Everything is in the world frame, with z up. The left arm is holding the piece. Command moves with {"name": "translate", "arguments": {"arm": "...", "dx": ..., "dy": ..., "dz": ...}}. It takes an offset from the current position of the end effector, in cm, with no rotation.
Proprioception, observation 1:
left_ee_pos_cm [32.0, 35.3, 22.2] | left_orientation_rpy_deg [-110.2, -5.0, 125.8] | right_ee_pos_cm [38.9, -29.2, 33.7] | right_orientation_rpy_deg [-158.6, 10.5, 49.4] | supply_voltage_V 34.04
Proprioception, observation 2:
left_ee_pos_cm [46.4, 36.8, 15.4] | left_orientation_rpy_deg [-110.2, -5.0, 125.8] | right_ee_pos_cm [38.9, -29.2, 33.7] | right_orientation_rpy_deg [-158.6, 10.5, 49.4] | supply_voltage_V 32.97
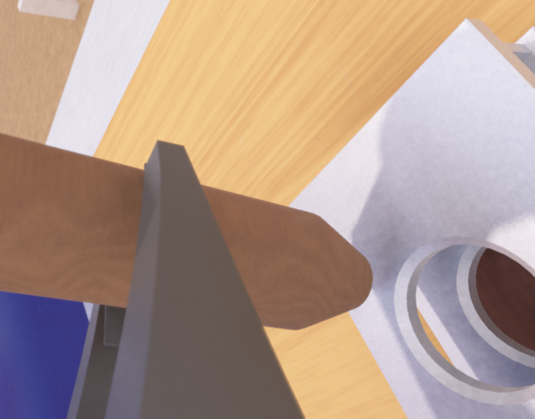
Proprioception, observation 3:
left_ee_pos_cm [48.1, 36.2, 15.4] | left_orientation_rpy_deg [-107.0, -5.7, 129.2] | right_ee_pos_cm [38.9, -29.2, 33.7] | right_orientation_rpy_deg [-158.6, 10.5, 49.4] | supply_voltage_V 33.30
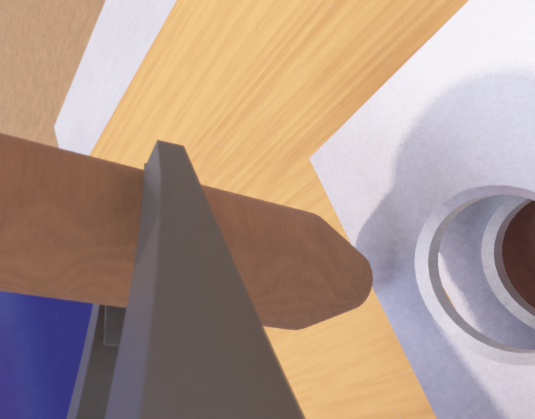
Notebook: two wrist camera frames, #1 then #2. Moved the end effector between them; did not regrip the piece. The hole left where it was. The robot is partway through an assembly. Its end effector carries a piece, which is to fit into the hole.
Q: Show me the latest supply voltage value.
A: 33.30 V

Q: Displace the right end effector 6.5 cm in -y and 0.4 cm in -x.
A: {"name": "translate", "arguments": {"arm": "right", "dx": -0.4, "dy": -6.5, "dz": 0.0}}
